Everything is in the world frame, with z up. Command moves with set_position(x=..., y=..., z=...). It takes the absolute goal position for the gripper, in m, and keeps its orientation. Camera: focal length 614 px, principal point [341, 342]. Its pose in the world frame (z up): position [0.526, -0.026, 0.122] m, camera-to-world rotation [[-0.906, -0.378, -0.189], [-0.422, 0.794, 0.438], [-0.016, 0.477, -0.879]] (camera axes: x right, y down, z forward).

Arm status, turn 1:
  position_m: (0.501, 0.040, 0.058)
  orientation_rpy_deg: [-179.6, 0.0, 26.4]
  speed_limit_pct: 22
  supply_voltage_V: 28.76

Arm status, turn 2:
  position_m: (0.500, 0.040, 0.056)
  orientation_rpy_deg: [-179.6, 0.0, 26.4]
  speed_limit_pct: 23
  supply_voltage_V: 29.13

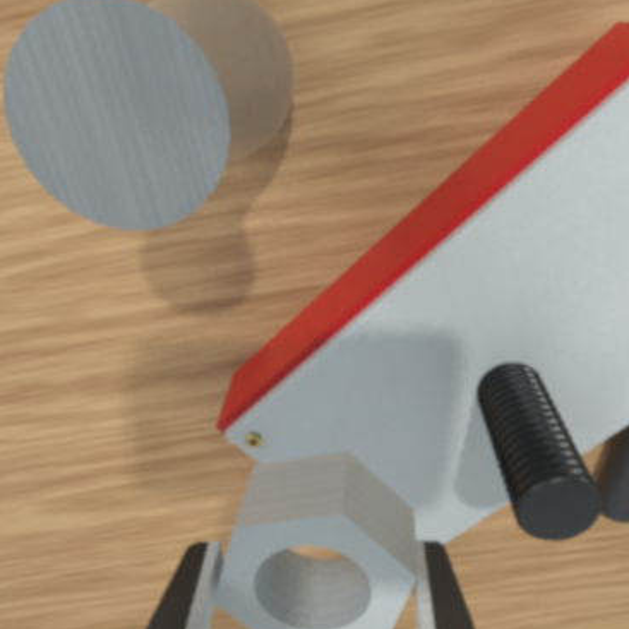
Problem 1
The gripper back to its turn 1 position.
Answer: set_position(x=0.501, y=0.040, z=0.058)
